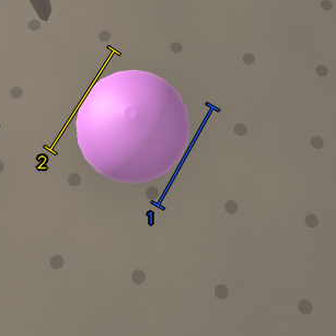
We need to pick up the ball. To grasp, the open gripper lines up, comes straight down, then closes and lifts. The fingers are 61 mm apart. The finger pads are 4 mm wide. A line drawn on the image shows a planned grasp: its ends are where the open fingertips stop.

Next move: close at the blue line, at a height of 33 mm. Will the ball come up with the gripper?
No.
